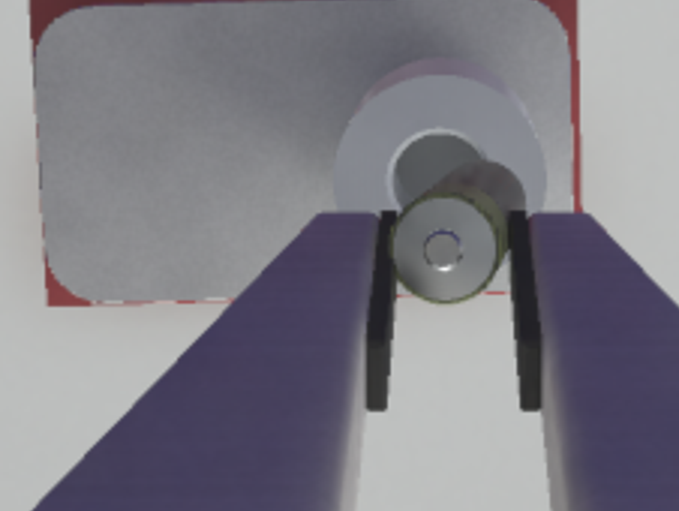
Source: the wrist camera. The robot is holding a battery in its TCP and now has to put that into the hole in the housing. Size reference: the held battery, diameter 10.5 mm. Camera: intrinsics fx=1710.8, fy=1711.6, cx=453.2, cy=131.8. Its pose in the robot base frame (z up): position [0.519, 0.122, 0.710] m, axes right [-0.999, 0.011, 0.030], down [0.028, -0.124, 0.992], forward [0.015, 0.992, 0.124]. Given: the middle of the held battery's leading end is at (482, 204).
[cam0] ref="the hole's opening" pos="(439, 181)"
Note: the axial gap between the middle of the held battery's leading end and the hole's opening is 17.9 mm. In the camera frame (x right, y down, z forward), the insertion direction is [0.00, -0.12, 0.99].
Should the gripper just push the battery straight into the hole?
No. Swing the battery's tail end 5° to the right and 4° toward the bottom of the picture, pivoting on its leading end. Move the battery 5.1 mm to the left. Then slide it straight in.

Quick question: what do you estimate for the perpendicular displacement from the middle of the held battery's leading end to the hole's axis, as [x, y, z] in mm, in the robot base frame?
[5.1, -0.1, -0.1]

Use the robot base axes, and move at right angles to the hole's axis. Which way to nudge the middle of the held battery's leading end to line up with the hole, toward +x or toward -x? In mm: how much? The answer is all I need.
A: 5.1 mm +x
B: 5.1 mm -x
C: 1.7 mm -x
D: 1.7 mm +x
A

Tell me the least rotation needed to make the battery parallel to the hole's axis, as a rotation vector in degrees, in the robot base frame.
[-4, 0, -5]
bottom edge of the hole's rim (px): (439, 228)
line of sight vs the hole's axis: 9°
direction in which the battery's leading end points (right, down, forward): [0.10, -0.05, 0.99]
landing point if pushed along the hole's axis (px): (479, 180)
